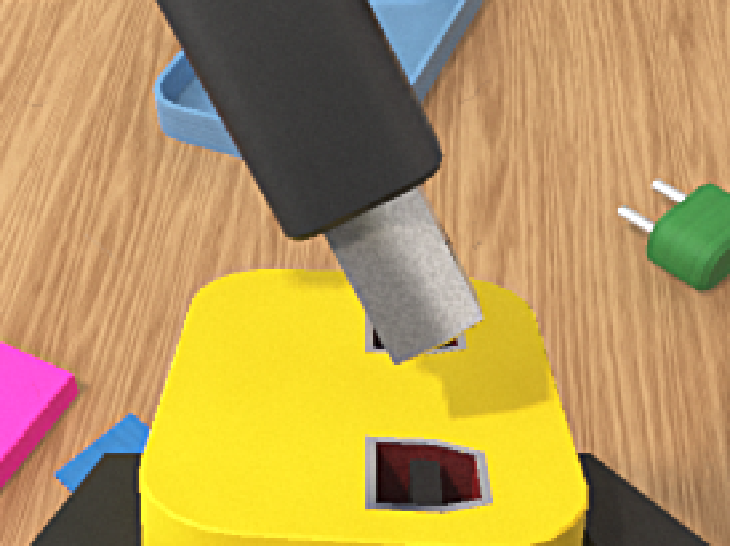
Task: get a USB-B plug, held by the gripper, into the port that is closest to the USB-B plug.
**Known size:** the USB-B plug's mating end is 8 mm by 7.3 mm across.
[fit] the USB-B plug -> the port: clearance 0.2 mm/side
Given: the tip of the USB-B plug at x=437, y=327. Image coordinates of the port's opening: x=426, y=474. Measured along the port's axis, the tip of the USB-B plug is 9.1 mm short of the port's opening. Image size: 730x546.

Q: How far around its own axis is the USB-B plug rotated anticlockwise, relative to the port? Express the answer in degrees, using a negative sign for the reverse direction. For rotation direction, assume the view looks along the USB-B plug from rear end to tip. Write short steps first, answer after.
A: Across its tip, its midline runs from x=394, y=347 to x=481, y=307
Matched to the port, that would run from x=394, y=346 to x=481, y=307
So it's rolled about 1° anticlockwise
Final answer: 1
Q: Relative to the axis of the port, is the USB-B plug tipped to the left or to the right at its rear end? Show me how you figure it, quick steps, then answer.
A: Tip at x=437, y=327
20 mm back along its center line: x=315, y=97
If it were straight, that would be at x=455, y=69
The difference has a component of 139.1 px to the left
At about 14.17 px/mm, that's 139.1 / 14.17 = 9.8 mm
Its rear end leans asin(9.8 / 20) = 29° that way, so its tip points to the right
Final answer: left
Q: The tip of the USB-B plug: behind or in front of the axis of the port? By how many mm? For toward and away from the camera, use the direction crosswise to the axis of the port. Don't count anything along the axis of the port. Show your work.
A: Tip at x=437, y=327, port at x=426, y=474
Gap along the axis ≈ 9.1 mm
Pushed straight in, it lands at x=429, y=429
Its miss has a component of 44.4 px away from the viewer
Scale that way ≈ 6.93 px/mm
Offset = 44.4 / 6.93 = 6.4 mm
Final answer: 6.4 mm behind
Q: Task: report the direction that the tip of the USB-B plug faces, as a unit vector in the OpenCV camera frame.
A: [0.48, 0.84, 0.24]
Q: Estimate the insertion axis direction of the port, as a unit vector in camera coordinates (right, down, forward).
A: [0.00, 0.91, 0.40]
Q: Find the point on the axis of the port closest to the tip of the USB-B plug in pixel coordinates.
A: x=434, y=366
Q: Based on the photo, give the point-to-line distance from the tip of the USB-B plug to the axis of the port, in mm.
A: 6.4
